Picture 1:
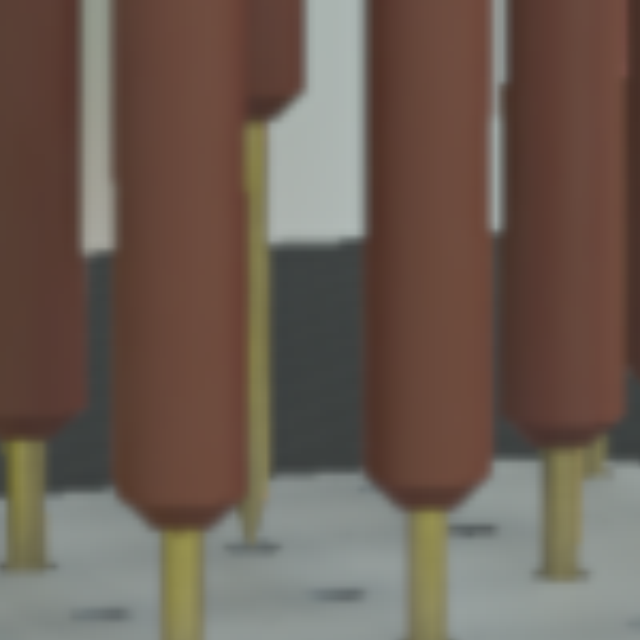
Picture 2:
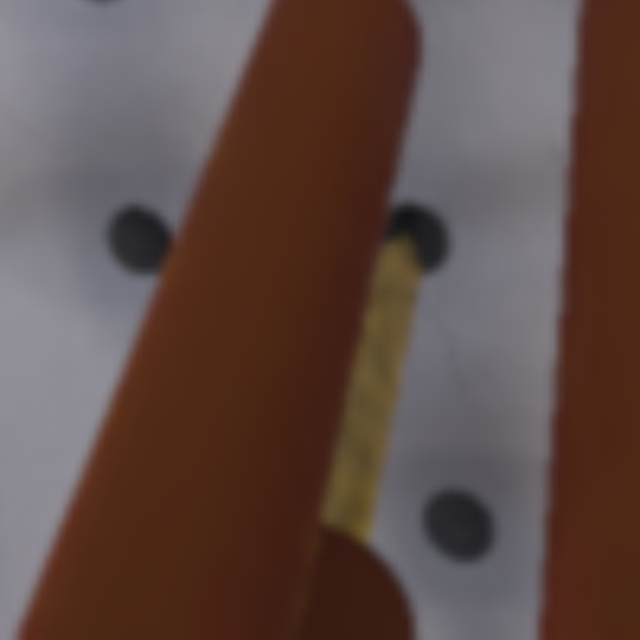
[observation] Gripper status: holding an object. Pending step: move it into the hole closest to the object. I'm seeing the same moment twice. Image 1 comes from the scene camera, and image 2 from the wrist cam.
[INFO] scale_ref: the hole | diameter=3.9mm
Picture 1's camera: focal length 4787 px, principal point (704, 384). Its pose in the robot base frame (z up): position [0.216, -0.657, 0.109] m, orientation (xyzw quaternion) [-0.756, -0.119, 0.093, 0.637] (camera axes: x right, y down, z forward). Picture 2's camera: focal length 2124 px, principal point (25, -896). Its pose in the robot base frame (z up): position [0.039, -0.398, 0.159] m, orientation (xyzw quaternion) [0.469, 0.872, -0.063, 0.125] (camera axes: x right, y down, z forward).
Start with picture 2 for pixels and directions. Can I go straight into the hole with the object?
Yes. It's lined up and straight, so slide it straight in.
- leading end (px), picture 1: (250, 547)
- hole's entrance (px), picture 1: (252, 547)
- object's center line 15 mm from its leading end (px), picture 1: (248, 319)
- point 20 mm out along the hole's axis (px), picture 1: (250, 244)
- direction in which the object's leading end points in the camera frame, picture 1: [-0.01, 0.98, 0.18]
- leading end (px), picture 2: (405, 235)
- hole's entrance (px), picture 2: (414, 239)
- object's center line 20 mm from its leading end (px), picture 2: (353, 465)
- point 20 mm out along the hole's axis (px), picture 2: (368, 472)
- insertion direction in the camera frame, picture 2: [0.28, -0.01, 0.96]
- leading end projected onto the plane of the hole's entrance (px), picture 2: (405, 233)
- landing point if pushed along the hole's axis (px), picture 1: (250, 549)
